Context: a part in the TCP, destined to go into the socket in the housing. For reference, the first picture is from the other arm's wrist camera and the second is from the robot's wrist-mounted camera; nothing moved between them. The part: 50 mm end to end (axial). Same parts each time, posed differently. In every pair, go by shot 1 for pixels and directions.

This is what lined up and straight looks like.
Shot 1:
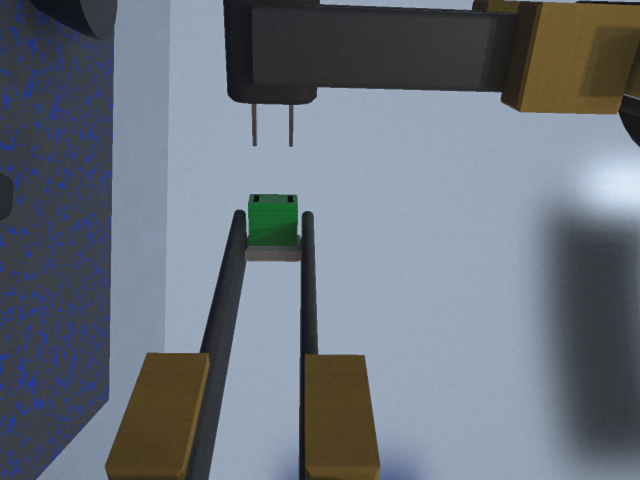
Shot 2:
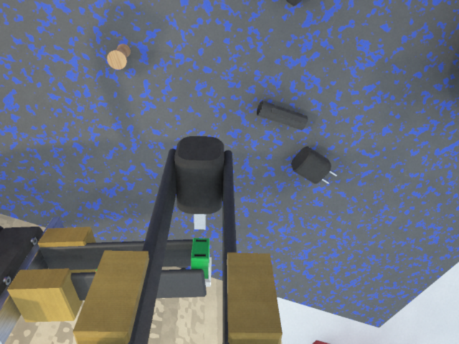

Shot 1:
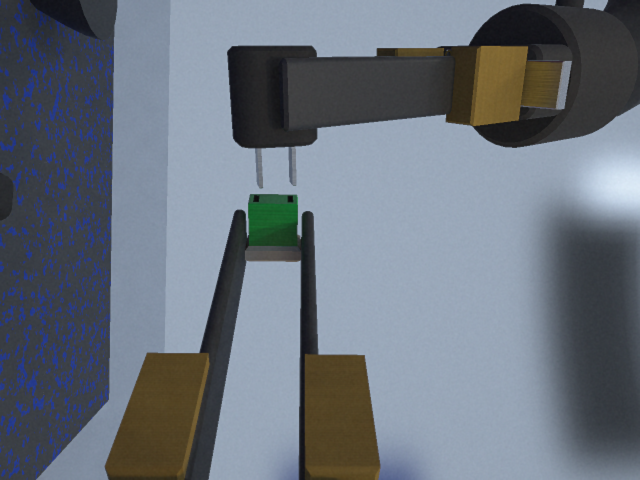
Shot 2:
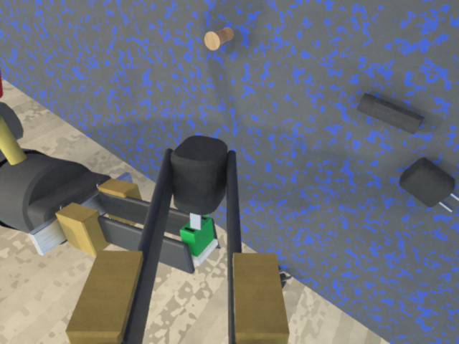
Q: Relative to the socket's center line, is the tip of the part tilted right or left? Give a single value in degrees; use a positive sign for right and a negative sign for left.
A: 2.0
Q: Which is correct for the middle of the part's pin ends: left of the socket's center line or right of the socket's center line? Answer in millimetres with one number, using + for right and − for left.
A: 1.2
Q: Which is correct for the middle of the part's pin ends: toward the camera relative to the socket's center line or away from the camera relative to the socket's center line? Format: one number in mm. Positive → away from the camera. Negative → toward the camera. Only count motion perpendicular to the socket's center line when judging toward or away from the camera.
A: 4.5
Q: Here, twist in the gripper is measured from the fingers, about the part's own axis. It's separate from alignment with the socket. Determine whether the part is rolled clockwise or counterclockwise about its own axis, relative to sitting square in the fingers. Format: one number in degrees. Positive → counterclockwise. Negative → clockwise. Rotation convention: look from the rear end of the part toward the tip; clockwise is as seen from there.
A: -20.2
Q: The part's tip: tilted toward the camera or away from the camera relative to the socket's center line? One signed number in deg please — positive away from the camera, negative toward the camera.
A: -6.1
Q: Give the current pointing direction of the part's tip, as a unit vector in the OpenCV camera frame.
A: [0.01, 0.94, 0.35]

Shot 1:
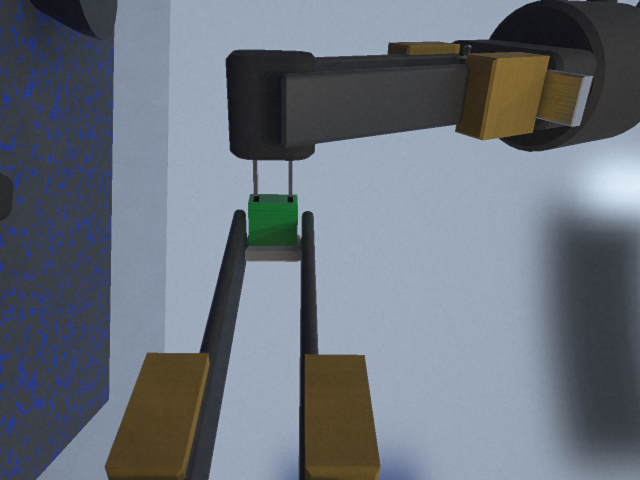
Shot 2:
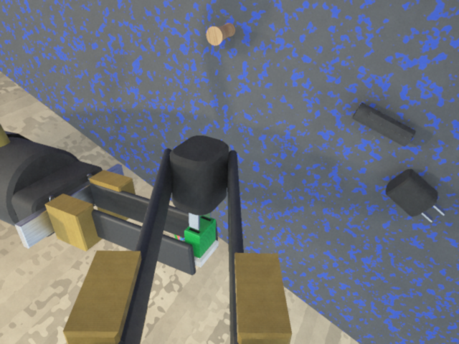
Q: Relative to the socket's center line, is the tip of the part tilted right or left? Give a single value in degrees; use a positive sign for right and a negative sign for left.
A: 0.1
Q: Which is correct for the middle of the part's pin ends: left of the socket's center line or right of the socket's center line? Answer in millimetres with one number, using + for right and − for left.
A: 0.0
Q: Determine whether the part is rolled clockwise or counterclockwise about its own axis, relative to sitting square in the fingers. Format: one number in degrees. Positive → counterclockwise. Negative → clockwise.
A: -29.1
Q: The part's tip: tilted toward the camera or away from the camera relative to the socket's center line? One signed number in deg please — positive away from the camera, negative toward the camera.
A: -0.1
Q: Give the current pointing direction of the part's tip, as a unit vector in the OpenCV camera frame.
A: [-0.03, 0.90, 0.44]
